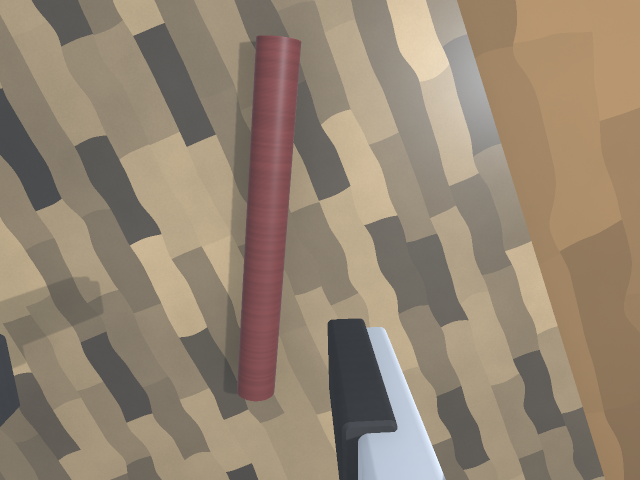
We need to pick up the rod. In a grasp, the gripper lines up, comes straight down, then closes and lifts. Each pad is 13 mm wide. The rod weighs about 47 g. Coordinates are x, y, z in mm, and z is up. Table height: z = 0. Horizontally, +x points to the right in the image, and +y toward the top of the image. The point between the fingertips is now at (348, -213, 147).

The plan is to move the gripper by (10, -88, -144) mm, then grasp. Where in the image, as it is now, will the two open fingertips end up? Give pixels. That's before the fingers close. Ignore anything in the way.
(214, 378) and (330, 372)

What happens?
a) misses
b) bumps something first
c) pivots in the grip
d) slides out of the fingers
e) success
e
